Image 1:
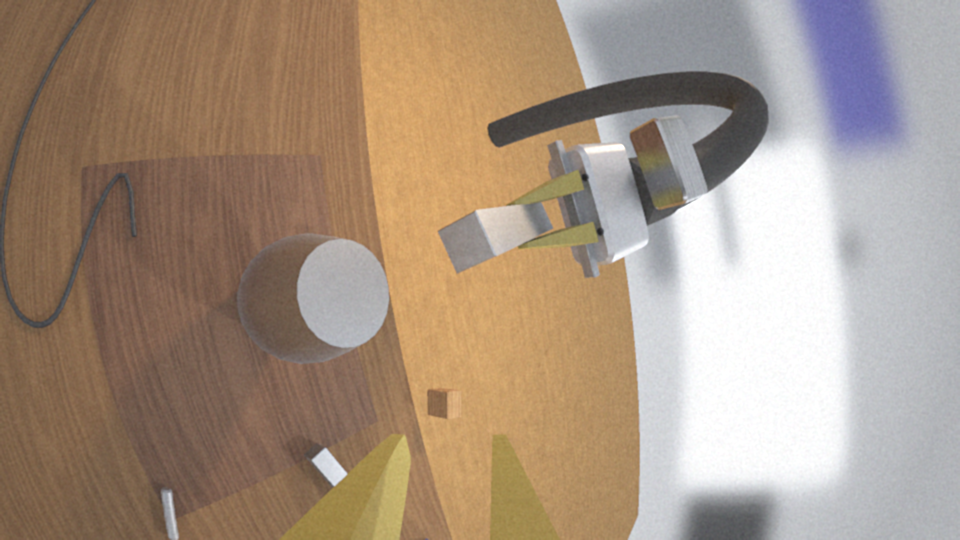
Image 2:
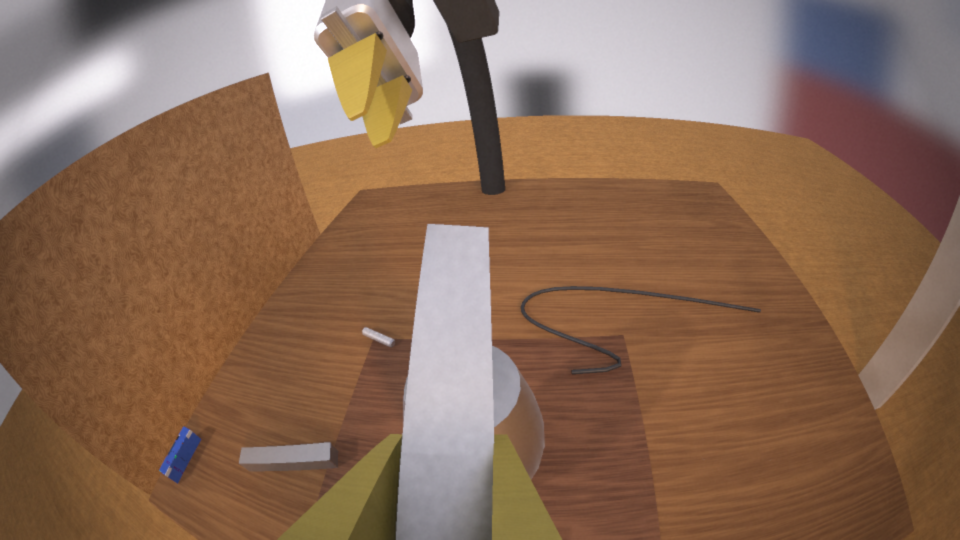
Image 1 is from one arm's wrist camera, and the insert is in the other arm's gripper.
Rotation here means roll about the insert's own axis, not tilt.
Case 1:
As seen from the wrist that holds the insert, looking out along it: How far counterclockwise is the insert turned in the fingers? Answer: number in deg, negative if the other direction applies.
-9

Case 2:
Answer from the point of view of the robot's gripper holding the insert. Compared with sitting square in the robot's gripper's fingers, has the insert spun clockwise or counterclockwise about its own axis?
Clockwise

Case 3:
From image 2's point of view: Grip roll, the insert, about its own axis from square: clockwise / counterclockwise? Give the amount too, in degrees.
Clockwise, 9 deg
